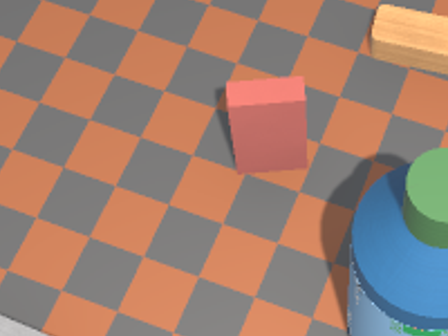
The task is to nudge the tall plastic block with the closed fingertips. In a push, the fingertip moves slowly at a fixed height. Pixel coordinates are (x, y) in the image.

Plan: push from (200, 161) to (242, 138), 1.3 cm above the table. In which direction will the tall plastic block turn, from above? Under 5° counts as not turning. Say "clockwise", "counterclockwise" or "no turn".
clockwise
